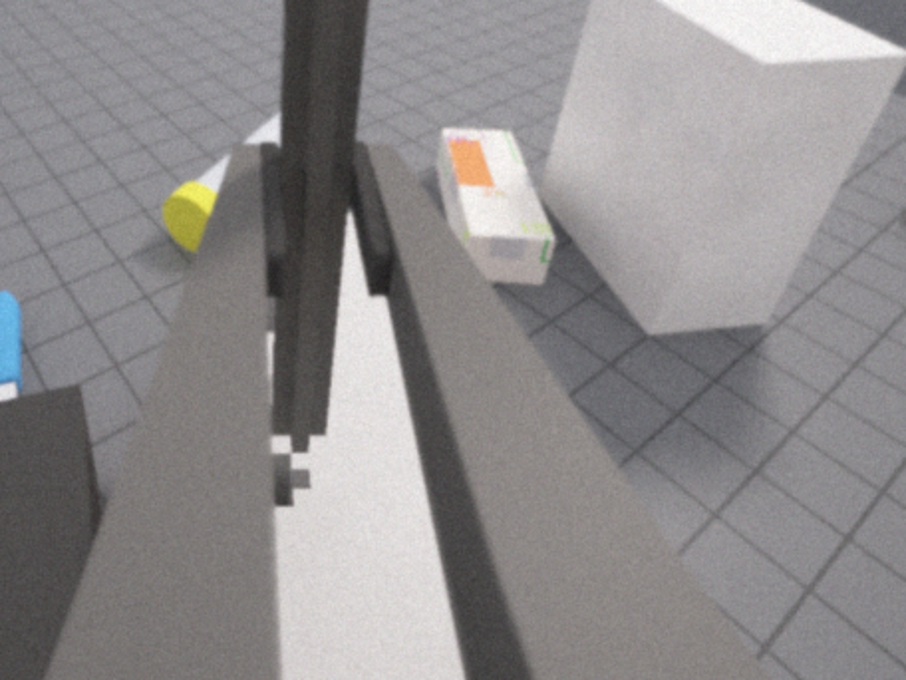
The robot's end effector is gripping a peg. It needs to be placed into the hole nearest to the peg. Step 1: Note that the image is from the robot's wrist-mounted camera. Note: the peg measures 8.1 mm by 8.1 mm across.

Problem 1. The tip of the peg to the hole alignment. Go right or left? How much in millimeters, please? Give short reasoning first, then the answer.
Lower end at [298, 428], hole at [281, 478]
Gap along the axis ≈ 12.9 mm
Pushed straight in, it lands at [294, 480]
Its miss has a component of 13.2 px right
Scale that way ≈ 6.43 px/mm
Offset = 13.2 / 6.43 = 2.1 mm
=> 2.1 mm left

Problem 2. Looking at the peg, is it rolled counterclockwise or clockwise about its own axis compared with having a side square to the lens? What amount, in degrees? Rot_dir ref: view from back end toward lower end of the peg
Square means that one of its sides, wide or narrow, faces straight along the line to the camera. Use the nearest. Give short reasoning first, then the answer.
Across its lower end, its midline runs from [270, 428] to [325, 428]
Square to the camera, that would run from [270, 425] to [325, 431]
So it's rolled about 7° counterclockwise
=> 7° counterclockwise

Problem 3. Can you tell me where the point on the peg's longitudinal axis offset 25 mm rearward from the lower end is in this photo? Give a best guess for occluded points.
[305, 306]

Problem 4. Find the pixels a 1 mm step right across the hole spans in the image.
6.4

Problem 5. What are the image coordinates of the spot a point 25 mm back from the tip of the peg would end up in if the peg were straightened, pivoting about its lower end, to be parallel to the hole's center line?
[305, 305]
